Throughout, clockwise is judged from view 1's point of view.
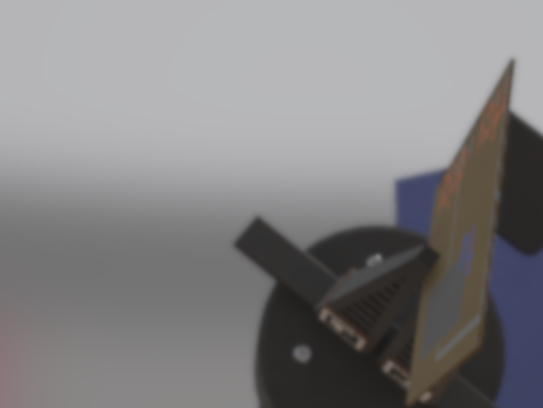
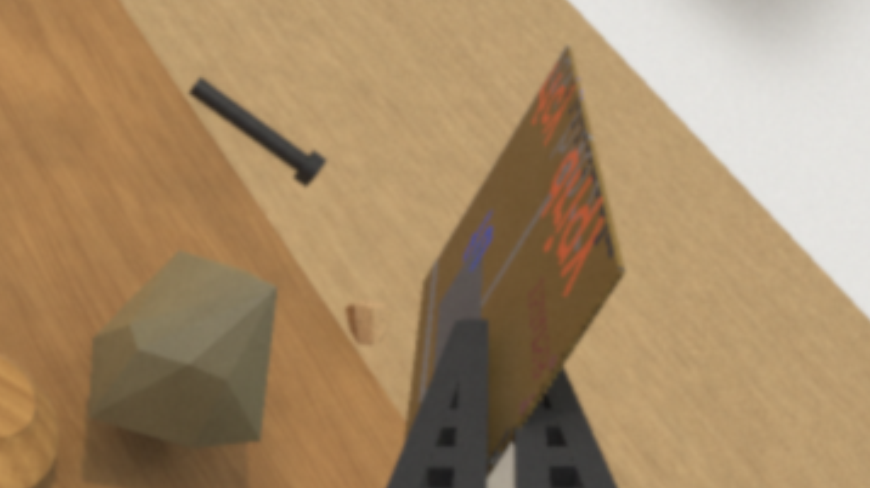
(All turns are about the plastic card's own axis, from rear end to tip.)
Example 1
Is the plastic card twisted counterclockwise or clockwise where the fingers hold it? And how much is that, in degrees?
29° counterclockwise
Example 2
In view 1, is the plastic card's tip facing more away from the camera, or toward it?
toward
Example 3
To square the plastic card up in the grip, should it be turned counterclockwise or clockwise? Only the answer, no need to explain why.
clockwise
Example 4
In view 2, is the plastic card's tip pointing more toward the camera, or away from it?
away
